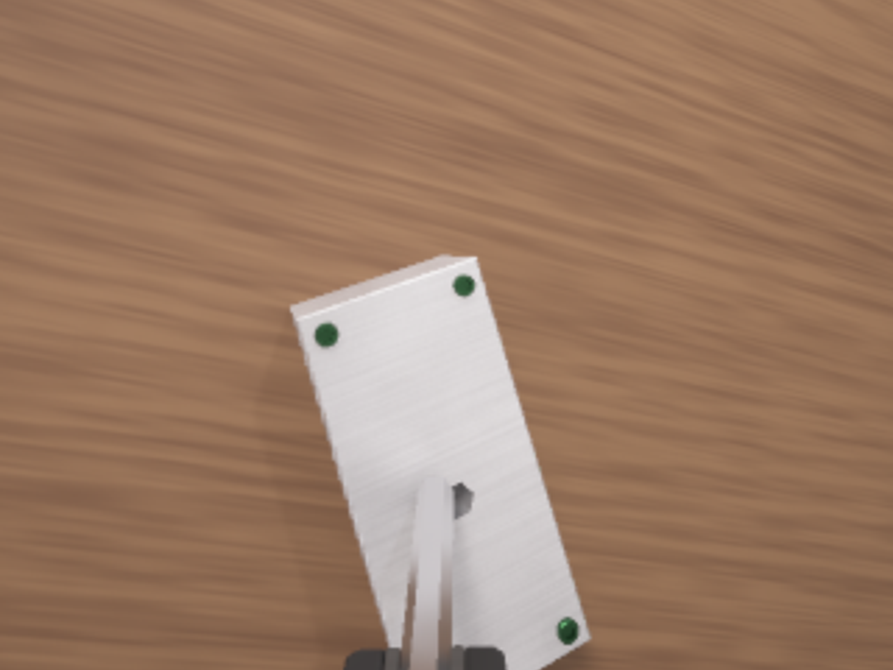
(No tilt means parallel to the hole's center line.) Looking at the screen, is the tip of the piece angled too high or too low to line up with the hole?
Too high
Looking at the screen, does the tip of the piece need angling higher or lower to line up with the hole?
Lower
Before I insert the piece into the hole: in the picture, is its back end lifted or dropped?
Dropped
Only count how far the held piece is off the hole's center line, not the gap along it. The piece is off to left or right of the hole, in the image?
Left
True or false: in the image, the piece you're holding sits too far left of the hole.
True
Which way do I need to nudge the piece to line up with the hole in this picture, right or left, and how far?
Right, 6 mm
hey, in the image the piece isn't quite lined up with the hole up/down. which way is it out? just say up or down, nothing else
up
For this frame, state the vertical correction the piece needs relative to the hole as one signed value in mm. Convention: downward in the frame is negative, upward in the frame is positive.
-3 mm
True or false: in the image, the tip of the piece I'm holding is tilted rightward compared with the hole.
True
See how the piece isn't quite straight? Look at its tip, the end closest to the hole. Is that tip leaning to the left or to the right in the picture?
Right
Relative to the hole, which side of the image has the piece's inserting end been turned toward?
Right
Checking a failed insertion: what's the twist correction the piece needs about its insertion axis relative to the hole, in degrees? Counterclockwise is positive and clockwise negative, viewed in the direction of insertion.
15°
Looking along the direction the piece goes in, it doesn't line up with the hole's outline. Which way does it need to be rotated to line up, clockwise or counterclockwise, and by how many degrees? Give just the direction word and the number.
counterclockwise 15
